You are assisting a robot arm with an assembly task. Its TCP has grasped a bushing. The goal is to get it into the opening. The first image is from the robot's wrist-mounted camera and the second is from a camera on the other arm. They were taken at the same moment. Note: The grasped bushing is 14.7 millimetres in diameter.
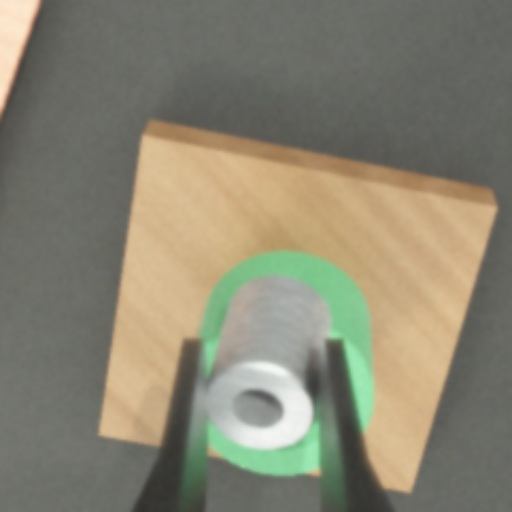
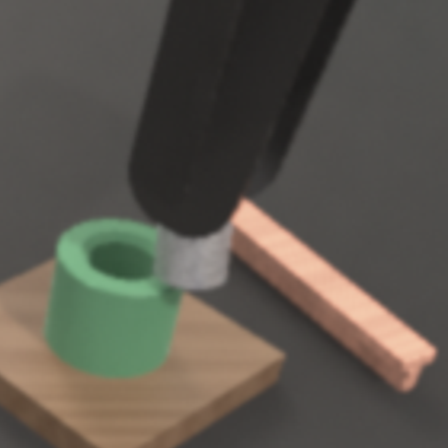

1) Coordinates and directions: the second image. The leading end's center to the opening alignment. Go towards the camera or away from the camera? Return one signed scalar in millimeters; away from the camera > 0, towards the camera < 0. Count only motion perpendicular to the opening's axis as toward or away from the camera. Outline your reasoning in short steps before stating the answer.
The second image: leading end at (189, 273), opening at (123, 255)
The first image: leading end at (279, 317), opening at (280, 399)
Let g be the gap along the axis, d the offset away from the second image's camera, and s the offset to the right in the second image
s ≈ 14.1 mm
In the second image it looks -1.1 mm out along the axis: 0.83 g + 0.56 d - 0.02 s = -1.1
In the first image it looks -1.1 mm across the axis (right is positive): -0.9 d - 0.45 s = -1.1
Solving: g = 2.9 mm, d = -5.8 mm
Answer: 5.8
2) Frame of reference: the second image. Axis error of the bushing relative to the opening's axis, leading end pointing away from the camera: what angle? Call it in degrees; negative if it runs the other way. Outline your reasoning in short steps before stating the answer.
If it were straight, the bushing would be seen about 56° from end-on
It's seen about 65° from end-on
Its rear end leans 65 - 56 = 9° away from the camera, so its leading end points towards the camera
Answer: -9
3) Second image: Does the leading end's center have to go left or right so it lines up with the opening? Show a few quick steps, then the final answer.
Leading end at (189, 273), opening at (123, 255)
Gap along the axis ≈ 2.8 mm
Pushed straight in, it lands at (186, 284)
Its miss has a component of 68.2 px right
Scale that way ≈ 4.83 px/mm
Offset = 68.2 / 4.83 = 14.1 mm
Answer: left
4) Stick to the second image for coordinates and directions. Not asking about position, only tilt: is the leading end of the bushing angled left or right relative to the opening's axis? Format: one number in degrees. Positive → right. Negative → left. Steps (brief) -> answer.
Leading end at (189, 273)
10 mm back along its center line: (194, 229)
If it were straight, that would be at (199, 234)
The difference has a component of 6.4 px left
At about 5.04 px/mm, that's 6.4 / 5.04 = 1.3 mm
Its rear end leans asin(1.3 / 10) = 7° that way, so its leading end points right
Answer: 7
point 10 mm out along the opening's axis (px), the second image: (131, 216)
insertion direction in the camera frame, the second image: [-0.07, 0.78, 0.62]
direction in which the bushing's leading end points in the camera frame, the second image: [0.01, 0.89, 0.46]
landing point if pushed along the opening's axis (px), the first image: (280, 308)
